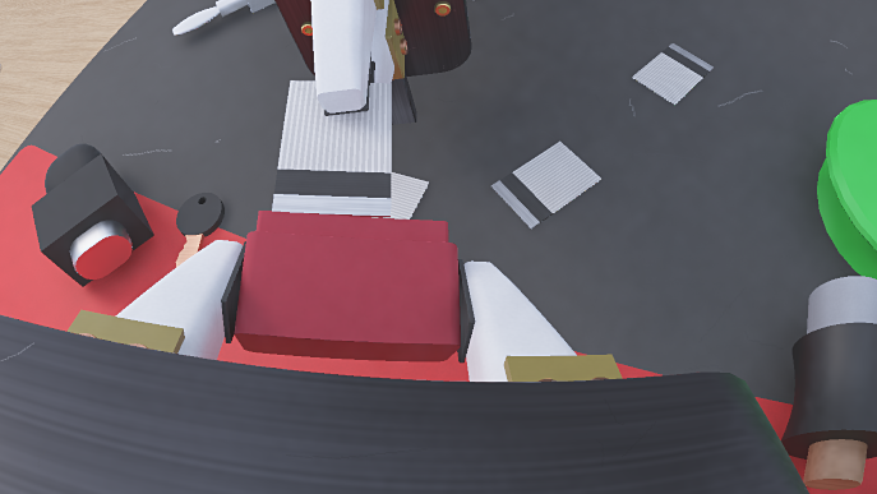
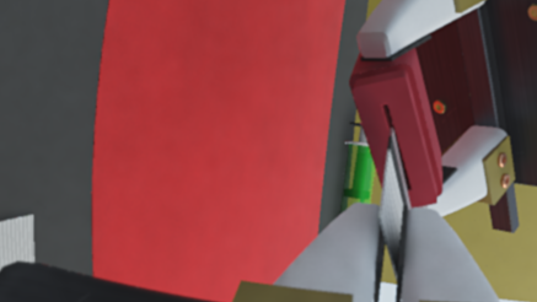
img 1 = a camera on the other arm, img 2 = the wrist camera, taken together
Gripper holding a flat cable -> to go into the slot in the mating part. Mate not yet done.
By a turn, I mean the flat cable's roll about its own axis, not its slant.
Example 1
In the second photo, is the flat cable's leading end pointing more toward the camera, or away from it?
Away
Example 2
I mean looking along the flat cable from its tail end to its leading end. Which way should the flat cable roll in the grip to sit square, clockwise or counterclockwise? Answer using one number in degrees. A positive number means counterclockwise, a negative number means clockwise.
-15
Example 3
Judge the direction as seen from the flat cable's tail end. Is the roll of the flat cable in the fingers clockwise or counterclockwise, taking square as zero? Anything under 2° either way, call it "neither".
Counterclockwise
